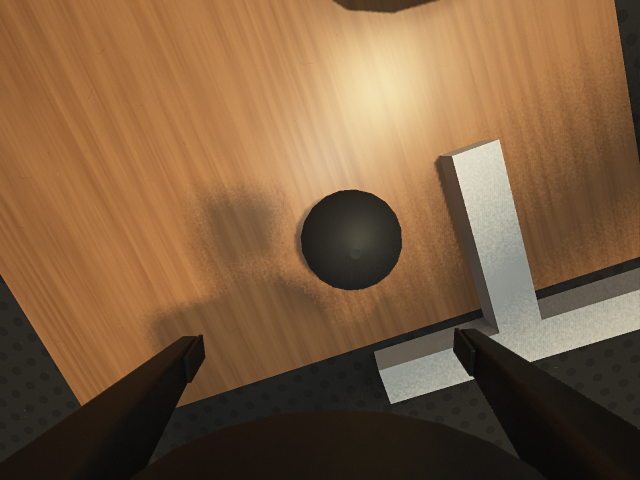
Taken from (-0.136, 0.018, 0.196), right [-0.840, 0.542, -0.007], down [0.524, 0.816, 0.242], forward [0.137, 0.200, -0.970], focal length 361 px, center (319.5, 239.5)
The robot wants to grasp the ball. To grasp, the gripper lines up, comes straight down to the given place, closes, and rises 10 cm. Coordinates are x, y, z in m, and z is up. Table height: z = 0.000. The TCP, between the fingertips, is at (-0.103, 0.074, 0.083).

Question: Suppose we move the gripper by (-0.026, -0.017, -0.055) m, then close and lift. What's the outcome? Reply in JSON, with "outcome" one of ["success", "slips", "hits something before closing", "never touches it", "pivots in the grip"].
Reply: {"outcome": "success"}
